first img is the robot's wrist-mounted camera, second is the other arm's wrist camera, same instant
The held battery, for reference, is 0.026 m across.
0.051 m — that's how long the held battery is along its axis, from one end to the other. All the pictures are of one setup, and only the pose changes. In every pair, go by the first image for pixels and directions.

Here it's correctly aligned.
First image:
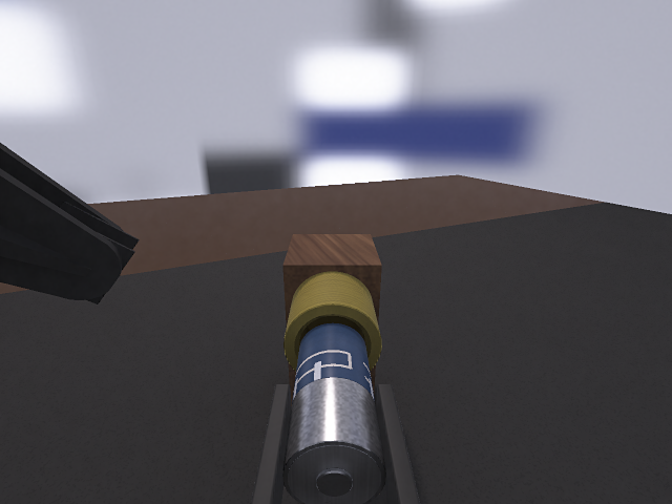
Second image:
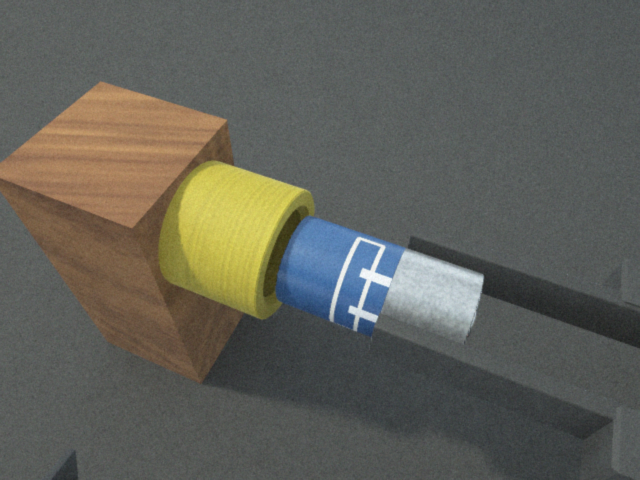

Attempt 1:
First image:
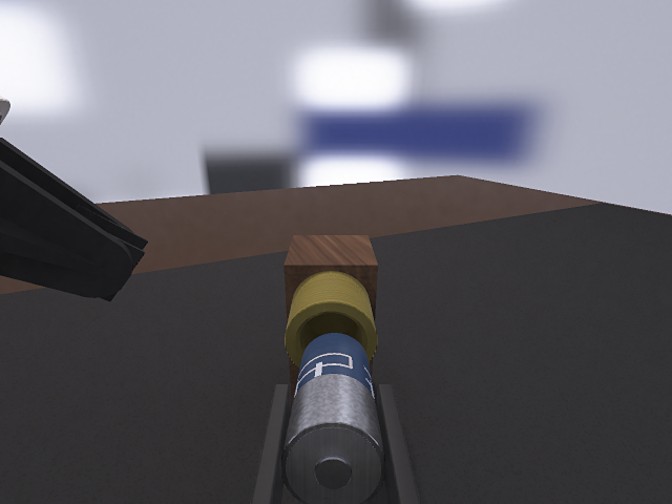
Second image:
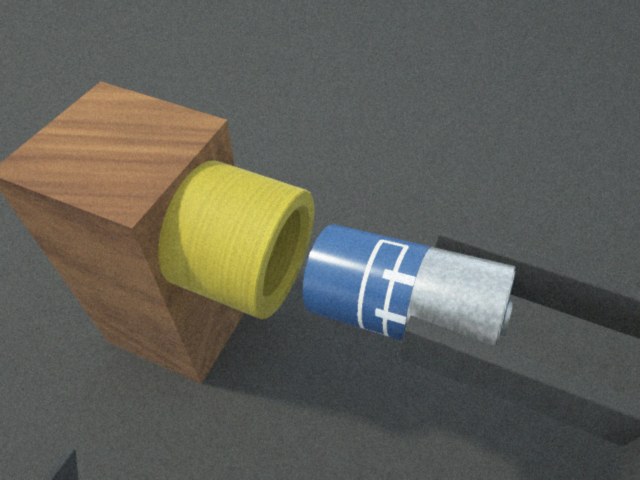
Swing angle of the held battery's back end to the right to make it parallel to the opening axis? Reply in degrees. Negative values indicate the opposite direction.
1
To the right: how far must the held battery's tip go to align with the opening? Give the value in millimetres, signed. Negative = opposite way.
-1.4
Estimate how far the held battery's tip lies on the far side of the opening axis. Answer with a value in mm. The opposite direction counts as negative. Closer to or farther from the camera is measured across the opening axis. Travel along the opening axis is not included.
2.1
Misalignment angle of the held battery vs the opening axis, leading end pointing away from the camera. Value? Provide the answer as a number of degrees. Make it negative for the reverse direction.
10
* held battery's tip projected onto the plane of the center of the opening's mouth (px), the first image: (334, 346)
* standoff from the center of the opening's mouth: 10.4 mm
